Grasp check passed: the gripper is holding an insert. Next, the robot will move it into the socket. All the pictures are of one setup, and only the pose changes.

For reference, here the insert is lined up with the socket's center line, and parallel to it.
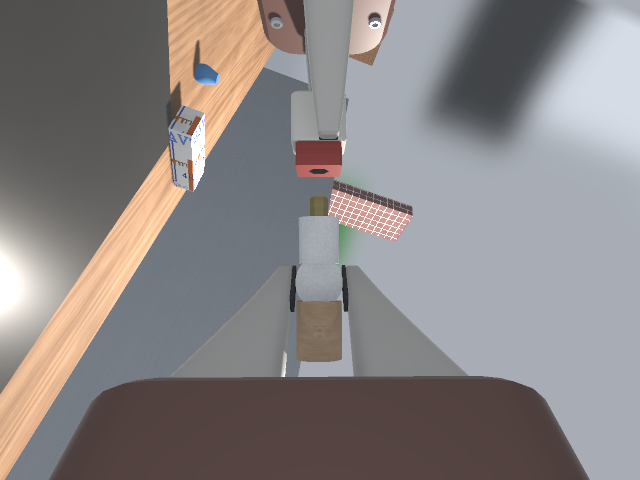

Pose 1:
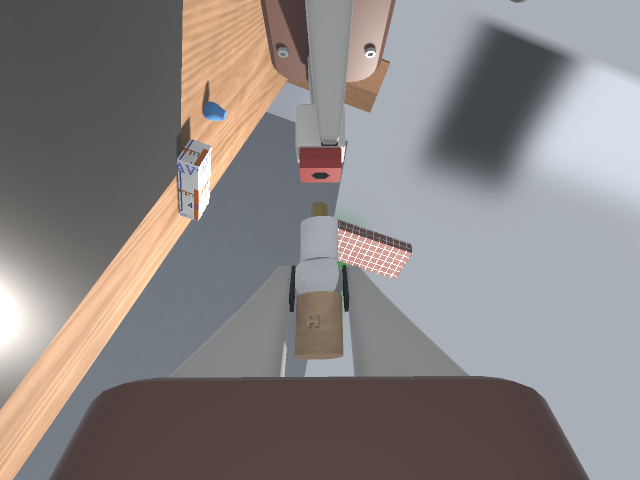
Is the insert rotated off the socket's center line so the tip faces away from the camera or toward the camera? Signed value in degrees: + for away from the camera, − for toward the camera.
14.7

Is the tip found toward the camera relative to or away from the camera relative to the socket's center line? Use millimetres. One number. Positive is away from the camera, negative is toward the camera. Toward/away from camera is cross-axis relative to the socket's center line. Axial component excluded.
-1.7

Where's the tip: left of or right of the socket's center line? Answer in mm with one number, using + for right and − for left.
-0.5
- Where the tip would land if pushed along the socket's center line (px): (319, 173)
